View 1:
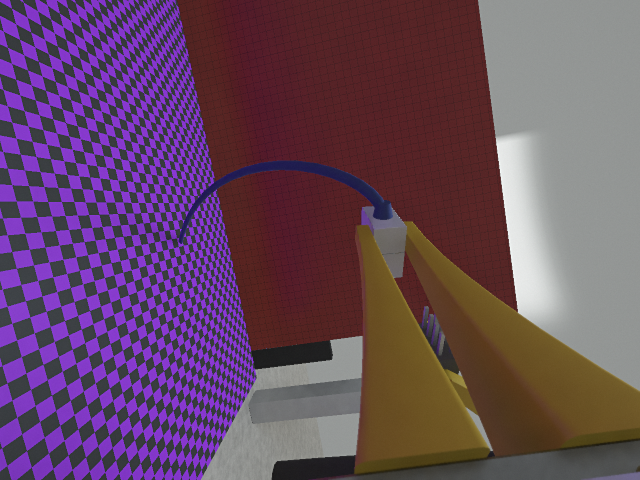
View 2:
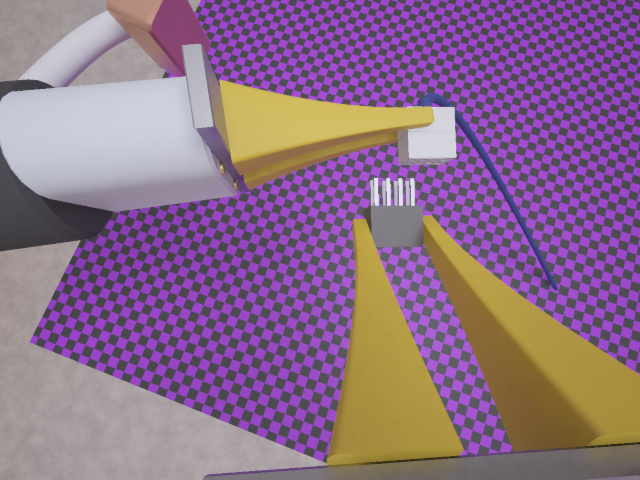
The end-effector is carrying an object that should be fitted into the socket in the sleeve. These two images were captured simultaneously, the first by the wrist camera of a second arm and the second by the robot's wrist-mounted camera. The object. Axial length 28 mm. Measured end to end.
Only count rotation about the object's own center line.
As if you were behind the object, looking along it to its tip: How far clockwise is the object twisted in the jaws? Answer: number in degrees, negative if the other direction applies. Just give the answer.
5.4
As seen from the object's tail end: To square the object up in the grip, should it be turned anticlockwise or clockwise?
Anticlockwise
